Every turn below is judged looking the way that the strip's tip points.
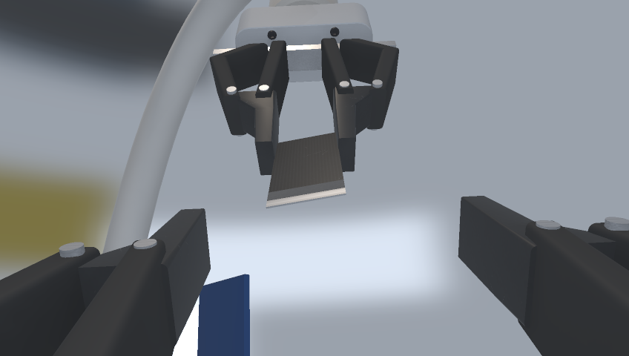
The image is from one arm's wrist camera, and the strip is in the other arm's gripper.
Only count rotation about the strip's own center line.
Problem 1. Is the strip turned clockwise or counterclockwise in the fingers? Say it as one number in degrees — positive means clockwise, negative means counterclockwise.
9
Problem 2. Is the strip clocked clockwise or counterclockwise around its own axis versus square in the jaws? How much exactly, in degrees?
9 degrees clockwise
